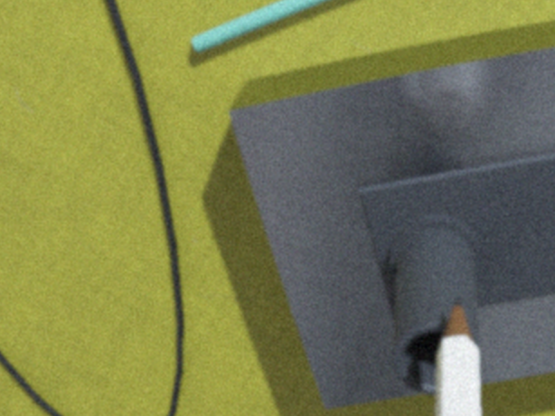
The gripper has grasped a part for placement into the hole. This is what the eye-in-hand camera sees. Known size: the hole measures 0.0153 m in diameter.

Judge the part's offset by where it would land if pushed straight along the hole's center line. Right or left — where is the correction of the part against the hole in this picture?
Left
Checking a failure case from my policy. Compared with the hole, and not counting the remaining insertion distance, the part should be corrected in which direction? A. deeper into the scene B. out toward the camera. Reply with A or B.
A
